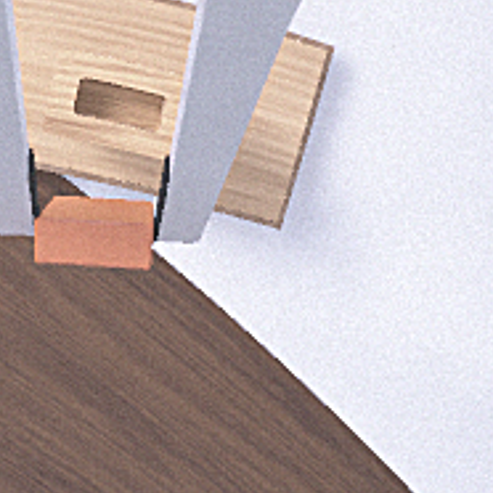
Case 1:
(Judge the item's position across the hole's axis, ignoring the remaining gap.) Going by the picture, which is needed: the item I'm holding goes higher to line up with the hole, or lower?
higher
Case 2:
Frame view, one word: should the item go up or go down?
up
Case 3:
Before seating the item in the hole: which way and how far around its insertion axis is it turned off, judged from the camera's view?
counterclockwise 11°
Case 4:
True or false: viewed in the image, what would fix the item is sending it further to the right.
True
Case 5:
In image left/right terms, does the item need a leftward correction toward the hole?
No
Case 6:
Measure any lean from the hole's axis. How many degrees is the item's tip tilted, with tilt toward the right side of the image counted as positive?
3°
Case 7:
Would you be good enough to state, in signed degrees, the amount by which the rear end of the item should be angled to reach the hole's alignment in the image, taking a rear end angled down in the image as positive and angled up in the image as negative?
+2°
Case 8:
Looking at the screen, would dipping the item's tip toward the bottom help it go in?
No
